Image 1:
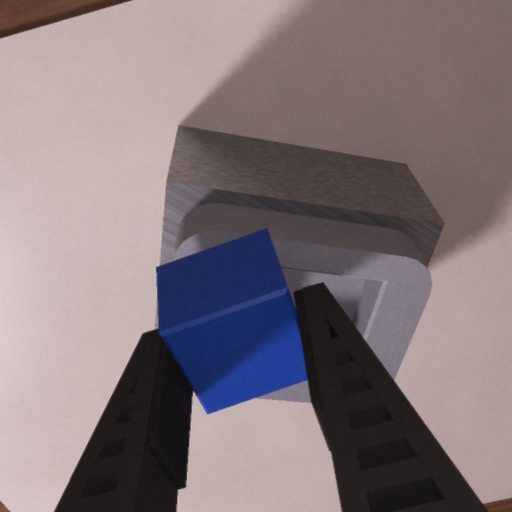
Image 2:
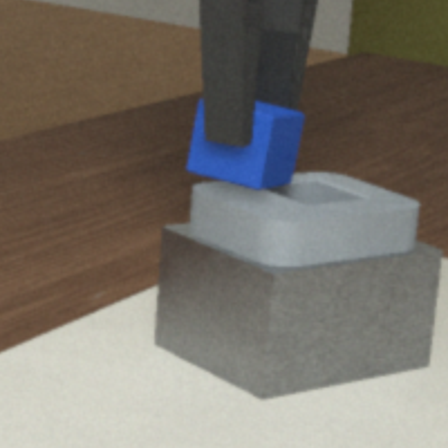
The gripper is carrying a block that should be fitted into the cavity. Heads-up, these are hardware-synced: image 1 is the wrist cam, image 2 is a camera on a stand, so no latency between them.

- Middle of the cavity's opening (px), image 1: (318, 320)
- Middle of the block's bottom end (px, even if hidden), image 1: (230, 289)
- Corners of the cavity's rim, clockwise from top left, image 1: (276, 269), (383, 283), (354, 364), (258, 354)
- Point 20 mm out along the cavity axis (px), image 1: (330, 378)
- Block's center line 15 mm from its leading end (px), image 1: (240, 334)
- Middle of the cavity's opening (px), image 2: (312, 191)
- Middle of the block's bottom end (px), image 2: (239, 178)
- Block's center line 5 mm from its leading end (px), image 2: (242, 161)
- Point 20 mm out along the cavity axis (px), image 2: (318, 125)
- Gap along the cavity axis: 3.8 mm
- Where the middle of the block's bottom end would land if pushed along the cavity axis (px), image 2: (238, 190)
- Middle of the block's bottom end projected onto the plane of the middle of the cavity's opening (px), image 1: (230, 280)
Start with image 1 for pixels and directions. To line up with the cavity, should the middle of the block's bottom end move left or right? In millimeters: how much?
18.8 mm right
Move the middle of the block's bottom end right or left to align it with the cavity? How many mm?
18.8 mm right
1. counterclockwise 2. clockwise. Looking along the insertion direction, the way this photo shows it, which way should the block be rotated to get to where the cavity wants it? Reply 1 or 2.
2
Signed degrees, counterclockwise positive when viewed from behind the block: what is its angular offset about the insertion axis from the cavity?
+27
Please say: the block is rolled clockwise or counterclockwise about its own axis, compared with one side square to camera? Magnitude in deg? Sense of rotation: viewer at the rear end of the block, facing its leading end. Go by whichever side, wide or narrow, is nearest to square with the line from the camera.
10° counterclockwise
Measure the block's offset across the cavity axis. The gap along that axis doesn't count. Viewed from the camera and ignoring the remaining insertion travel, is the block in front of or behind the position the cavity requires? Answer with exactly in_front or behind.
in_front
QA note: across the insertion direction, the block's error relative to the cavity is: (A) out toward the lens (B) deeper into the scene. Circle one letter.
A
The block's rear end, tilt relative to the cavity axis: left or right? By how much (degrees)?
7° right
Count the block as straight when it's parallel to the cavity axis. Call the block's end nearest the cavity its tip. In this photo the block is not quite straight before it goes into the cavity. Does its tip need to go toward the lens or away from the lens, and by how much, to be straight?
Away from the lens, 3°
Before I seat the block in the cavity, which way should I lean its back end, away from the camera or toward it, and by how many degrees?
Toward the camera, by 3 degrees.
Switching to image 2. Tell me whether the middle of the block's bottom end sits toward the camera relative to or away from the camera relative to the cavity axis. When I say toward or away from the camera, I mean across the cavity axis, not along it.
Toward
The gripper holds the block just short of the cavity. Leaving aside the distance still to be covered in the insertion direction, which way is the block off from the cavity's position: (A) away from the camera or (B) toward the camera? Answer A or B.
B
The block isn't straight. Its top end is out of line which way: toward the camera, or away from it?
away
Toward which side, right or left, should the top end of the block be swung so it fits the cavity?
left
